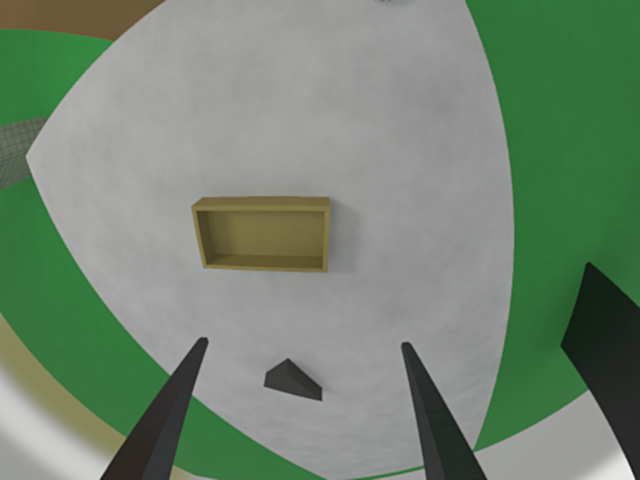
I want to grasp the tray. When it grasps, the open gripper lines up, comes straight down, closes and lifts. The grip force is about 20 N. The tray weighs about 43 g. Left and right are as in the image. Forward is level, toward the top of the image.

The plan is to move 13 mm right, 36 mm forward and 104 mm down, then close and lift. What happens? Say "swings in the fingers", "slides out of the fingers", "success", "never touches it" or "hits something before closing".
success

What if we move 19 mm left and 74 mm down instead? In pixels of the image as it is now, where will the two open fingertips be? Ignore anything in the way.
(217, 268) and (354, 270)

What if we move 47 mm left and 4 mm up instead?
(141, 333) and (315, 352)

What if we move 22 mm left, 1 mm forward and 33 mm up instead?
(153, 378) and (370, 398)

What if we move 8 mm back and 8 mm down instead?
(215, 338) and (395, 343)
